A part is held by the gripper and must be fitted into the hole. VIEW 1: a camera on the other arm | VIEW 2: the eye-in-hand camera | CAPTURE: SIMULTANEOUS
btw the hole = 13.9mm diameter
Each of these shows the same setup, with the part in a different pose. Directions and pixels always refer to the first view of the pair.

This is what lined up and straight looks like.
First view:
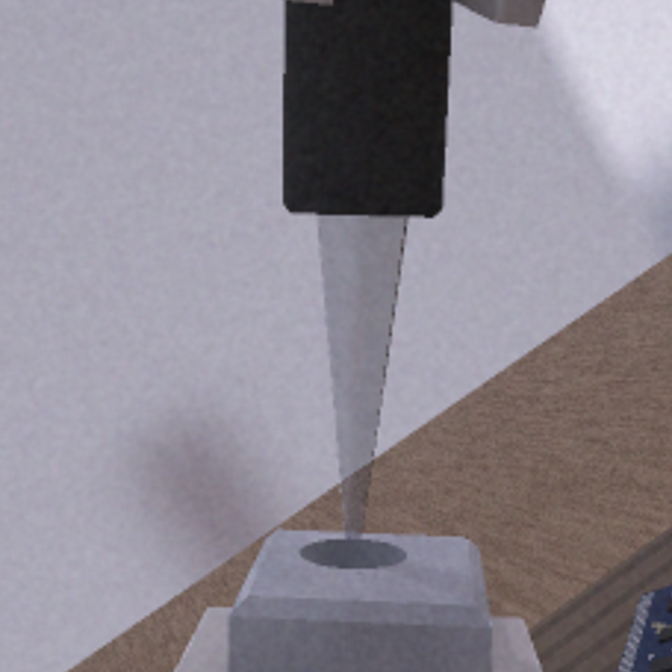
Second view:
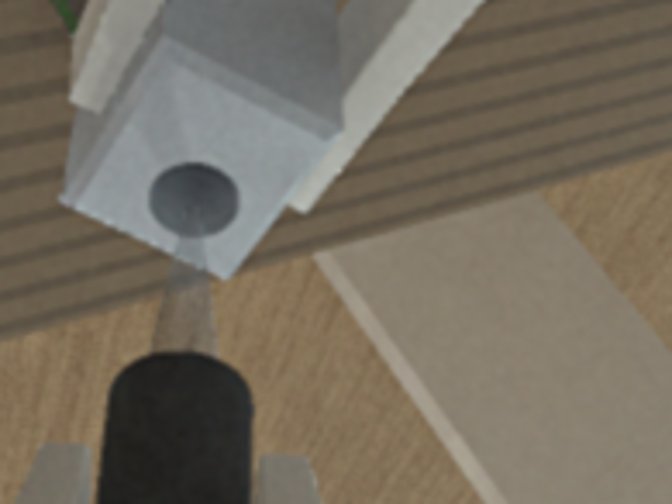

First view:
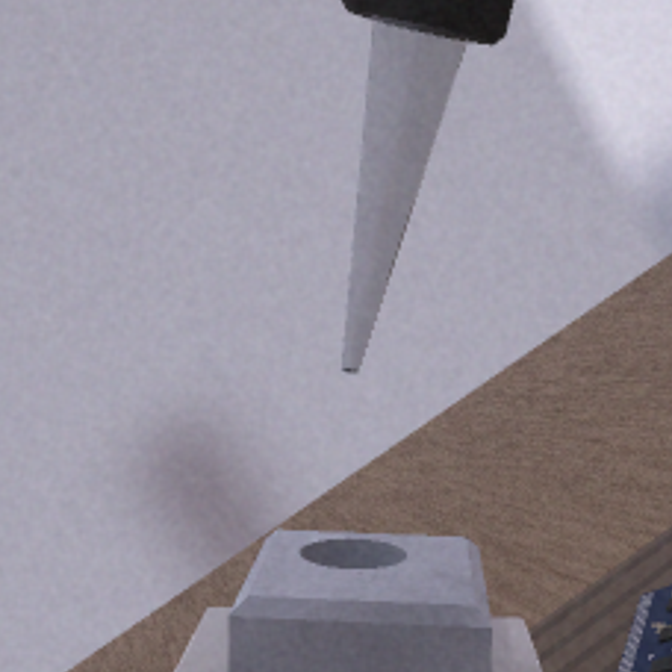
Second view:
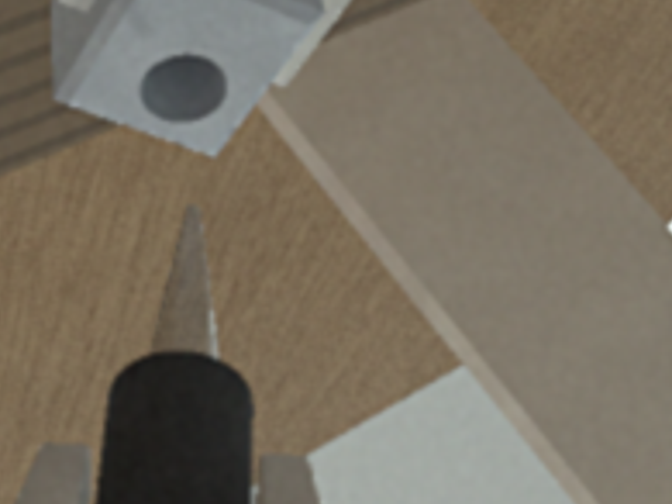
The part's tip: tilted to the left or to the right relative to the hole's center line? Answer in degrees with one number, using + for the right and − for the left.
-10
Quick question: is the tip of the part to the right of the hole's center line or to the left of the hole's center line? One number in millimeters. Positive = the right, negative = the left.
-1.1
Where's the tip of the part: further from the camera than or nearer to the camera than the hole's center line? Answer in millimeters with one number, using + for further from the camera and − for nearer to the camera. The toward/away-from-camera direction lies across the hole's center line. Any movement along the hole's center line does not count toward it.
2.6
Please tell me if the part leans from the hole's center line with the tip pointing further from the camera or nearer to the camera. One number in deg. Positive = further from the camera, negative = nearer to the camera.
6
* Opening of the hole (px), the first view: [353, 553]

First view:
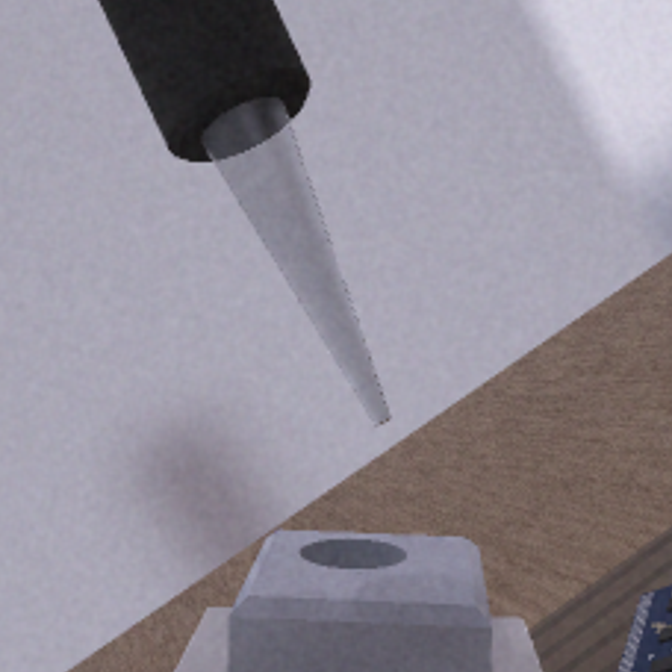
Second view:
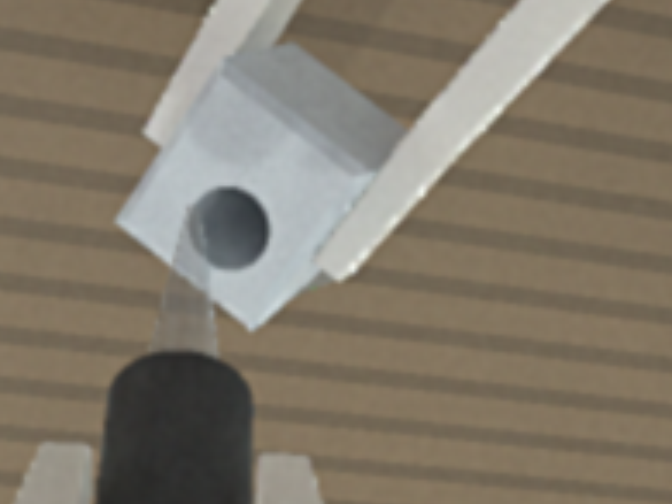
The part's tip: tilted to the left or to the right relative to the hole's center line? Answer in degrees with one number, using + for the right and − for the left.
27
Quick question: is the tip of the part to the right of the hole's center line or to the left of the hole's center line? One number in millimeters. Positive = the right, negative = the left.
3.3
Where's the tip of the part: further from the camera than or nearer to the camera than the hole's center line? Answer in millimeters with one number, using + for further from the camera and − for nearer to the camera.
-5.1
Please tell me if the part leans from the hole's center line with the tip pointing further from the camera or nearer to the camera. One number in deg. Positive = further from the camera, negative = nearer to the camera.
-16
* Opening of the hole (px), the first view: [353, 553]
